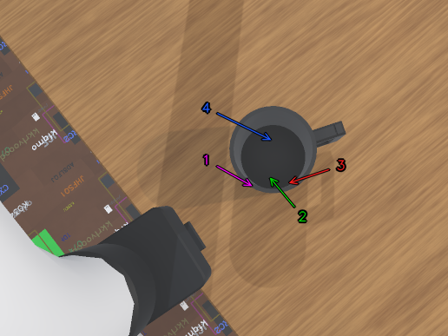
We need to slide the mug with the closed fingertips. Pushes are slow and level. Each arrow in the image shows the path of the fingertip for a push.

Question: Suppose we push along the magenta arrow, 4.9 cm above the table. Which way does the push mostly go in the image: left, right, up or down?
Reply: right

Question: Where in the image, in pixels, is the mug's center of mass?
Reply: (279, 151)

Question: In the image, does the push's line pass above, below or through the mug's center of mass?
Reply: Below it

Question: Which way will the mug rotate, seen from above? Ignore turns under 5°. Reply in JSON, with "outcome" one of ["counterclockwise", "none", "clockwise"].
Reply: {"outcome": "counterclockwise"}
